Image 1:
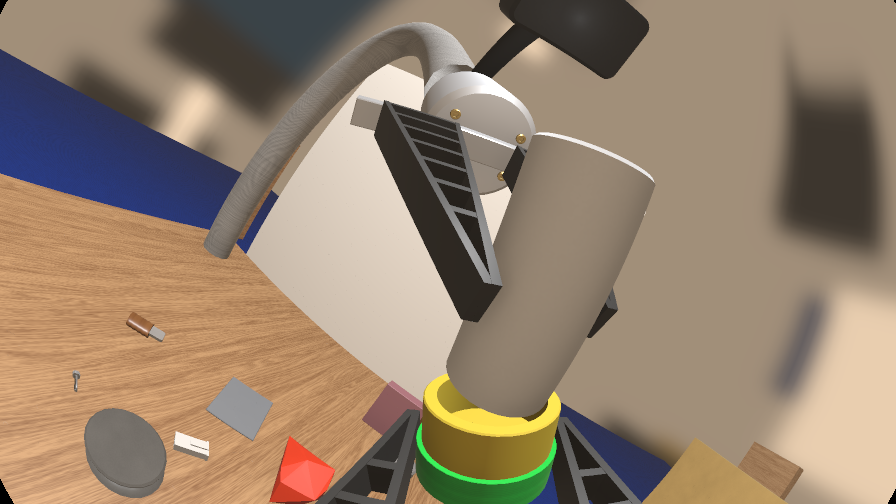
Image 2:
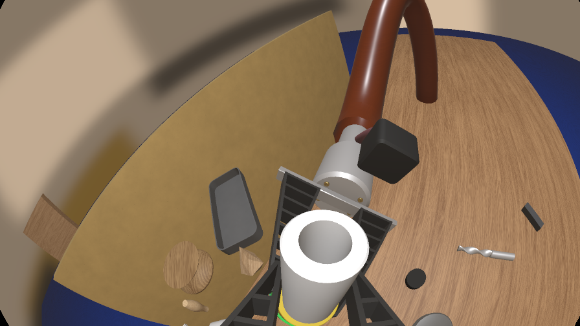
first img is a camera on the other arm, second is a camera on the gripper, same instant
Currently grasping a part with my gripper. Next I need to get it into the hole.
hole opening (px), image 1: (492, 395)
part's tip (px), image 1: (498, 377)
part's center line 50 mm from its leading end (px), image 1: (579, 198)
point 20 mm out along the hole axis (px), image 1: (500, 326)
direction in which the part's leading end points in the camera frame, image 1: [-0.31, 0.91, 0.28]
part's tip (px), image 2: (309, 299)
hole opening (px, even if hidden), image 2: (309, 298)
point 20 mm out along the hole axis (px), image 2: (319, 297)
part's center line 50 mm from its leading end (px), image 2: (321, 256)
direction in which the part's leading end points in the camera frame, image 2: [-0.02, 0.84, 0.54]
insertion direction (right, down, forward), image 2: [-0.18, 0.62, 0.77]
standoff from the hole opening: 5 mm
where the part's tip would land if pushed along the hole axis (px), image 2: (307, 299)
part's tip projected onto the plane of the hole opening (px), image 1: (496, 394)

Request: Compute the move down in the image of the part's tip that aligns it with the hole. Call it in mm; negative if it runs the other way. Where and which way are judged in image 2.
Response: -1

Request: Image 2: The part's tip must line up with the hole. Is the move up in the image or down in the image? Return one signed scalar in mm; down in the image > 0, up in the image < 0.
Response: -1

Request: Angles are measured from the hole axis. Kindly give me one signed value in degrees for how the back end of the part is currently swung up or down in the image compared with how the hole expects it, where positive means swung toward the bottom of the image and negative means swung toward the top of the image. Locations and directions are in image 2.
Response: -18°

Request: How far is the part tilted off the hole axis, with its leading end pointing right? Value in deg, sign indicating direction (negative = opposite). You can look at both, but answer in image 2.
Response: +9

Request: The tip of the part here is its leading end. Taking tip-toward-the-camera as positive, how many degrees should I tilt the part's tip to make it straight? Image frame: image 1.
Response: 12 degrees

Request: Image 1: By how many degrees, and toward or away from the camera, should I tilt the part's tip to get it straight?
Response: 12 degrees, toward the camera.

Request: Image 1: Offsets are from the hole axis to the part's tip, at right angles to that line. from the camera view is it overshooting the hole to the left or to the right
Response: to the right

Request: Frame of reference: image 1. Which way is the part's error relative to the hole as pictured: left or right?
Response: Right
